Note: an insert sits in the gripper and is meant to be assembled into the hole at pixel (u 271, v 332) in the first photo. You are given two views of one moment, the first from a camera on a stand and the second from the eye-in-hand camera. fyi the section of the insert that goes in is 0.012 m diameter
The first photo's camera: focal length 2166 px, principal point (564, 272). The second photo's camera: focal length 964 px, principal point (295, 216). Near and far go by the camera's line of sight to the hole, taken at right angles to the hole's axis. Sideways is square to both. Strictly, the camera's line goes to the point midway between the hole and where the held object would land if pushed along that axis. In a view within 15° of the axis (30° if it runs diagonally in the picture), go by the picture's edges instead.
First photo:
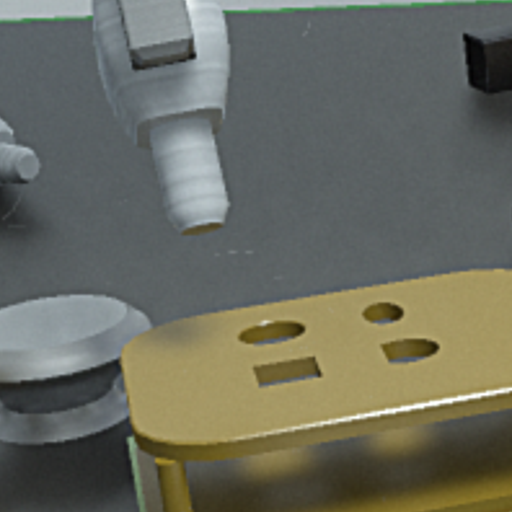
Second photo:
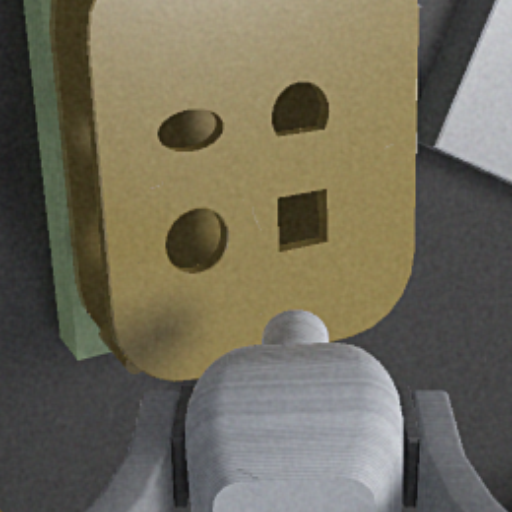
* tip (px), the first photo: (202, 229)
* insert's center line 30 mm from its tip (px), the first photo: (169, 83)
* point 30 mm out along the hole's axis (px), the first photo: (251, 189)
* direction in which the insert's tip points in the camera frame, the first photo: [0.24, 0.95, -0.18]
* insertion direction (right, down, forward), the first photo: [0.09, 0.95, 0.31]
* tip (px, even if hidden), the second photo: (295, 329)
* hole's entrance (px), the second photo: (197, 241)
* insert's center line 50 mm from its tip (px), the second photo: (295, 500)
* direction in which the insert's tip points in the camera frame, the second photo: [0.00, -0.36, 0.93]
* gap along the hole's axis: 25.7 mm
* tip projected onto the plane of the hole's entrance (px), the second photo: (234, 284)
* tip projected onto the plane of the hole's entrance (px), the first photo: (221, 353)
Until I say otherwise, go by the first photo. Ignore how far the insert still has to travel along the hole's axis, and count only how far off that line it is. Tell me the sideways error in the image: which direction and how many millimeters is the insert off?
Left, 10.5 mm
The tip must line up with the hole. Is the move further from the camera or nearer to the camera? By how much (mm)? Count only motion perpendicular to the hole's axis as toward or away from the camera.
further, 8.3 mm
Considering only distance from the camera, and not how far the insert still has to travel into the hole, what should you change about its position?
Move it farther from the camera
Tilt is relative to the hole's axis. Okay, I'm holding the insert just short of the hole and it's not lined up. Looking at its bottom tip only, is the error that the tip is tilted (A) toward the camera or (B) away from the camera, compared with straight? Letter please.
A
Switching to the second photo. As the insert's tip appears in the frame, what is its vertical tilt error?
Tip tilted up
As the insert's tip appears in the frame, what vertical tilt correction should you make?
Tip tilted down
